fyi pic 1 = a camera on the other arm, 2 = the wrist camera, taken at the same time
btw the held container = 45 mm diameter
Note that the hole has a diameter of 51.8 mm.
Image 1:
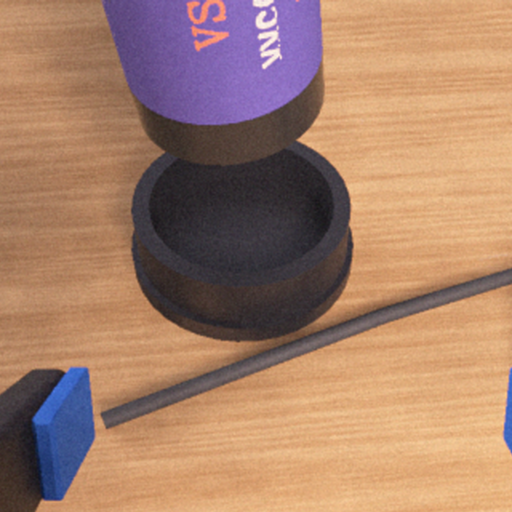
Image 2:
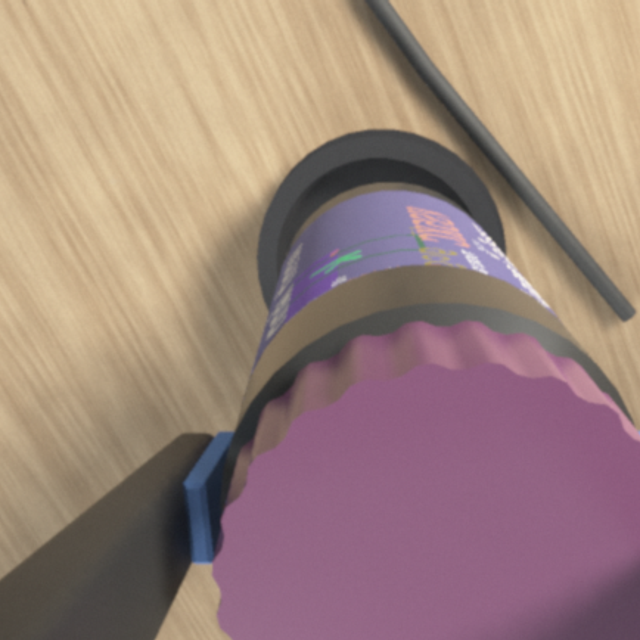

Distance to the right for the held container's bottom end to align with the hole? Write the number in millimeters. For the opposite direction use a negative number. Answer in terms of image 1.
1.7

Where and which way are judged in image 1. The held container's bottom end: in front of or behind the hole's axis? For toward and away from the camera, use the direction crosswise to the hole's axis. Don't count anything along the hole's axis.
In front

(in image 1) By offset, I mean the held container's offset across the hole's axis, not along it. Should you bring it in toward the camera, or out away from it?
Out away from it

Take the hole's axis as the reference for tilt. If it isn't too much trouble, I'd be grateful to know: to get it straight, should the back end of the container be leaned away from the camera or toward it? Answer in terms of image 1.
Away

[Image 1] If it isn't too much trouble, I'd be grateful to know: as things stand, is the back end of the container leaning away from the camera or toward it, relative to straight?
Toward

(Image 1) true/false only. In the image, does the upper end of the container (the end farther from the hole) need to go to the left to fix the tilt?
false

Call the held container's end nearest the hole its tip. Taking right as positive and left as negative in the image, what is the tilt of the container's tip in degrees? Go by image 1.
6°
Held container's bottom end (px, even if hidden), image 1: (231, 101)
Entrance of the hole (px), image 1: (241, 202)
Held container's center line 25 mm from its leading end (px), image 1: (215, 10)
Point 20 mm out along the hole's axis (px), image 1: (240, 146)
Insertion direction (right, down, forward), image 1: [-0.03, 0.55, 0.83]
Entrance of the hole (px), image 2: (380, 268)
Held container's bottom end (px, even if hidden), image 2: (390, 294)
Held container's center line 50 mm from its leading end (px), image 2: (408, 377)
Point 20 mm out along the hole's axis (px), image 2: (375, 280)
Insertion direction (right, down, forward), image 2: [0.00, -0.34, 0.94]
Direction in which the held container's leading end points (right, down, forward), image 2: [-0.10, -0.42, 0.90]
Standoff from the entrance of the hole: 36.9 mm
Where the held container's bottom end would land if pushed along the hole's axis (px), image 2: (397, 269)
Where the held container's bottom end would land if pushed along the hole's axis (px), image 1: (236, 212)

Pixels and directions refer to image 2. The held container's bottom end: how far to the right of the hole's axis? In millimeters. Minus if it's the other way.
4.2

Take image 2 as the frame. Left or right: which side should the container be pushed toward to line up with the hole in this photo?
left
